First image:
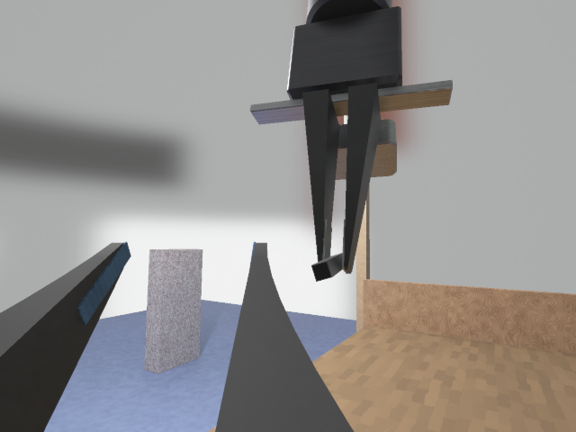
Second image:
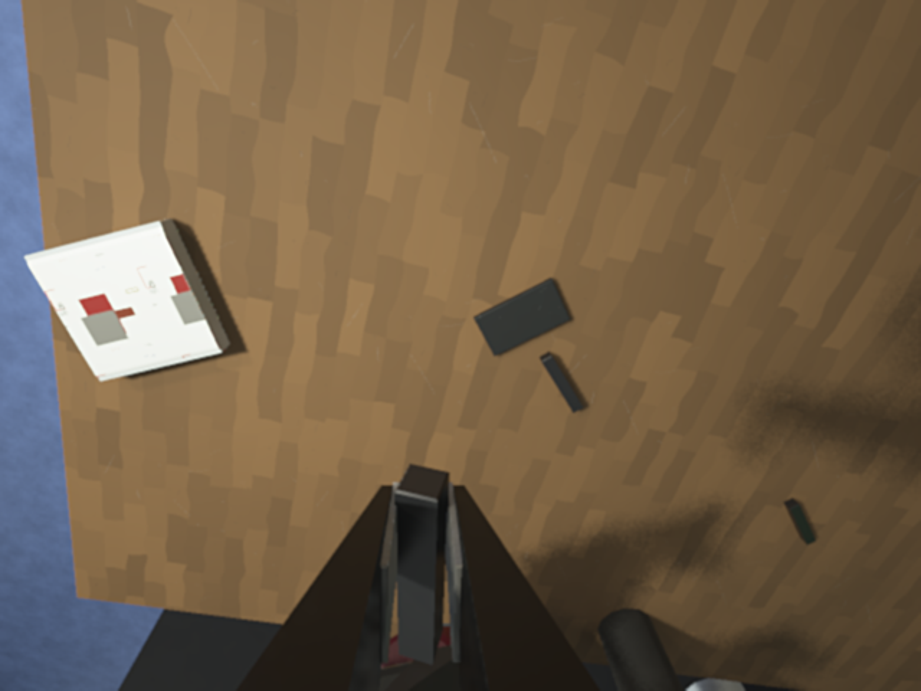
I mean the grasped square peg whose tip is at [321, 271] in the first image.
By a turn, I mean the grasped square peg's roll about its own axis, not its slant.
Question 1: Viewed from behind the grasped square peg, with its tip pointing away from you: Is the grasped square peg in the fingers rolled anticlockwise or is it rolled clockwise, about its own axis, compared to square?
Clockwise
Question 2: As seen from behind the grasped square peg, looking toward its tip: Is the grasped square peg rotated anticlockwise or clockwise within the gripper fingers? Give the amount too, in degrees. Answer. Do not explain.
Clockwise, 18°
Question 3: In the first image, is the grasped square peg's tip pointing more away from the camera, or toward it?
Toward
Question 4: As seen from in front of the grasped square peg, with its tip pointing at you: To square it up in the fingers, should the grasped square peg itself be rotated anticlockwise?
No
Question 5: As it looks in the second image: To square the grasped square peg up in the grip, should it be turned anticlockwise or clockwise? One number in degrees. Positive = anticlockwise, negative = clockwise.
18
